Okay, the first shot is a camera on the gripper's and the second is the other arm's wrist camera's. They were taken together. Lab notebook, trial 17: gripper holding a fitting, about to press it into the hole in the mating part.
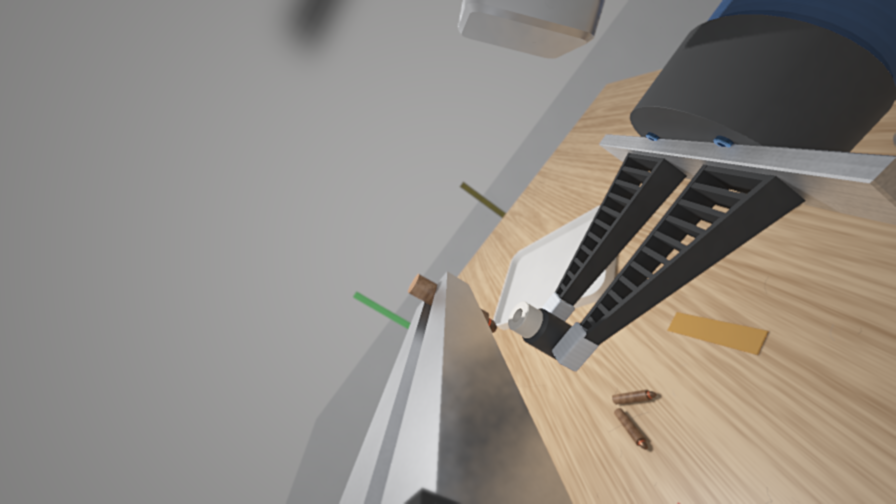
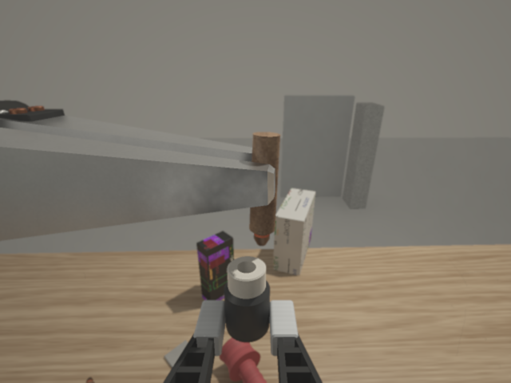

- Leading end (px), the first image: [495, 329]
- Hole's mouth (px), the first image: [517, 315]
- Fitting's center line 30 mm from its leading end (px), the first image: [434, 294]
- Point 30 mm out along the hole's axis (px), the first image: [455, 278]
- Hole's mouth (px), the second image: [246, 267]
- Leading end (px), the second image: [261, 243]
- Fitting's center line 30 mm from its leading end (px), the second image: [265, 163]
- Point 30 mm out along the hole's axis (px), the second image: [244, 180]
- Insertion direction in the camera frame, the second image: [0.00, 0.92, 0.38]
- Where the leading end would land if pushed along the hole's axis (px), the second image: [261, 246]
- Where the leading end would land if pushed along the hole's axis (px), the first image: [497, 330]
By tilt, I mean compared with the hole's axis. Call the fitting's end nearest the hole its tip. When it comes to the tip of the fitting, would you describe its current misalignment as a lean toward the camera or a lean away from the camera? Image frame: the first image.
Toward
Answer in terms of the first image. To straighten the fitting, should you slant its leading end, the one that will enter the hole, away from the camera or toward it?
away
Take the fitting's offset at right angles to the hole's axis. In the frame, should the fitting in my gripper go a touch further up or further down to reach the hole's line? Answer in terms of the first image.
up
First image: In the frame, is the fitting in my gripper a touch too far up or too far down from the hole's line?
down
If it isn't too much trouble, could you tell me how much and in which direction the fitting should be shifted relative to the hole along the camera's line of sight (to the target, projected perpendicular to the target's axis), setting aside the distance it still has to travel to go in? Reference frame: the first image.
8.8 mm toward the camera
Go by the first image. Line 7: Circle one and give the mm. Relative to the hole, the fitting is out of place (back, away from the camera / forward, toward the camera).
Back, away from the camera, 8.8 mm
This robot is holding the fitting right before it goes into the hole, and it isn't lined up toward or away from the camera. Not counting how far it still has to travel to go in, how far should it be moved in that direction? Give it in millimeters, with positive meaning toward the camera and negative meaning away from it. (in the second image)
+11.8 mm
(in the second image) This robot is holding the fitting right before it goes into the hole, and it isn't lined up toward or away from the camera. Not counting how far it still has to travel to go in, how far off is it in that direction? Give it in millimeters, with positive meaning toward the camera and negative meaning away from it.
-11.8 mm
